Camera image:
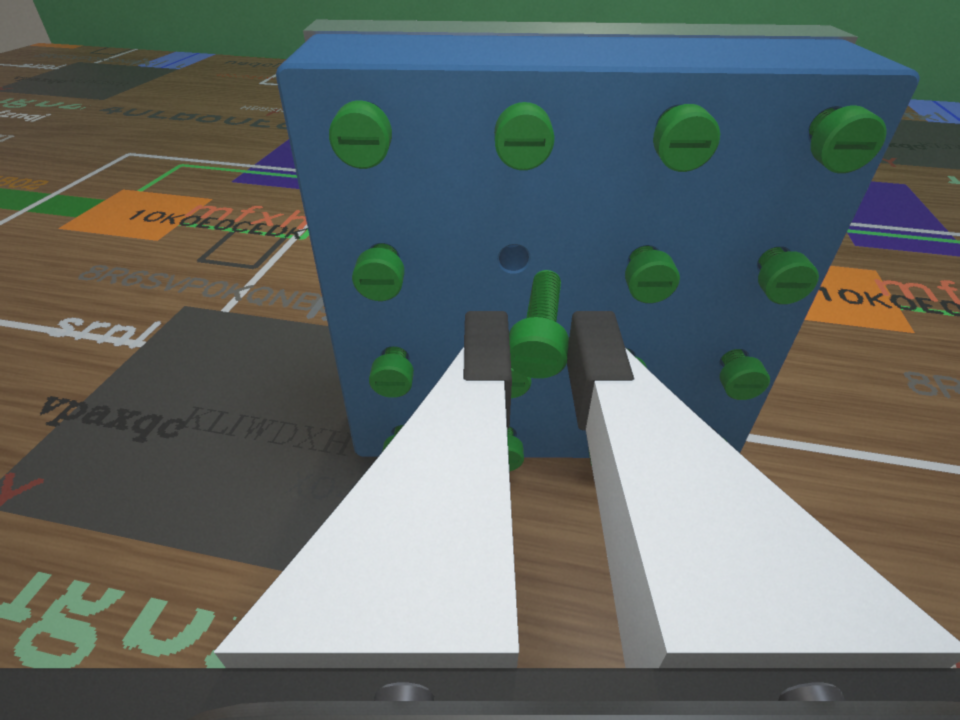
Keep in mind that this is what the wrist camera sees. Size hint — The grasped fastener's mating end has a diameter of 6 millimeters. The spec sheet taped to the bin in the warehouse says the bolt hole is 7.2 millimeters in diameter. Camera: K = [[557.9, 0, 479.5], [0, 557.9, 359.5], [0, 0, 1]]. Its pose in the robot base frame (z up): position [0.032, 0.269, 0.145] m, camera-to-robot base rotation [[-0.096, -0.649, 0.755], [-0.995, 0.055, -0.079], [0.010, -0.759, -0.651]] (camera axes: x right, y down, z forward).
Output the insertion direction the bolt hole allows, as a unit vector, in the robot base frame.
[1.00, -0.10, 0.00]

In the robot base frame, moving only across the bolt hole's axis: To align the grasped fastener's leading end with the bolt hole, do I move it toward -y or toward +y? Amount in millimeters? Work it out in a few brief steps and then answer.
Move to the right ≈ -6.7 mm, along [-0.09, -0.98, 0.18]
Move away from the viewer ≈ 4.7 mm, along [-0.02, -0.17, -0.98]
y: -6.7 × -0.98 + 4.7 × -0.17 = 5.8 mm
=> +y, 5.8 mm

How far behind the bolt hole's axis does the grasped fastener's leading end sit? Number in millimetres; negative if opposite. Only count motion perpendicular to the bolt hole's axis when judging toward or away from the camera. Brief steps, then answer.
Leading end at (547, 280), bolt hole at (513, 259)
Gap along the axis ≈ 18.6 mm
Pushed straight in, it lands at (539, 237)
Its miss has a component of 17.5 px toward the viewer
Scale that way ≈ 3.71 px/mm
Offset = 17.5 / 3.71 = 4.7 mm
=> -4.7

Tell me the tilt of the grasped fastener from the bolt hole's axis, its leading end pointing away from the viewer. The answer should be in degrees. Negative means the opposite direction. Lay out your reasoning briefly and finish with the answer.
If it were straight, the grasped fastener would be seen about 33° from end-on
It's seen about 40° from end-on
Its tail end leans 40 - 33 = 7° away from the viewer, so its leading end points toward the viewer
=> -7

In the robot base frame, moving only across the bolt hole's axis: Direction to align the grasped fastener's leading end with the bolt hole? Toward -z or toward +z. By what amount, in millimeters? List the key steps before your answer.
Move to the right ≈ -6.7 mm, along [-0.09, -0.98, 0.18]
Move away from the viewer ≈ 4.7 mm, along [-0.02, -0.17, -0.98]
z: -6.7 × 0.18 + 4.7 × -0.98 = -5.8 mm
=> -z, 5.8 mm

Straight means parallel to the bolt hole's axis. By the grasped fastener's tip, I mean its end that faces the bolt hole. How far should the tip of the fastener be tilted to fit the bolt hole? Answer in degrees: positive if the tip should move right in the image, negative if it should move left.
-11°

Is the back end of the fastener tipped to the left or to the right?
left

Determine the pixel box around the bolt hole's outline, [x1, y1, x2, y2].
[499, 245, 528, 271]

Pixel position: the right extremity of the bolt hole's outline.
(528, 256)

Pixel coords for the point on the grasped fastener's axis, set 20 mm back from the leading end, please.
(537, 349)

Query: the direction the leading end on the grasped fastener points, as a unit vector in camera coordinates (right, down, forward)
[0.17, -0.73, 0.66]

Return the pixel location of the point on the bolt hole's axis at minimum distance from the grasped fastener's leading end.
(517, 303)
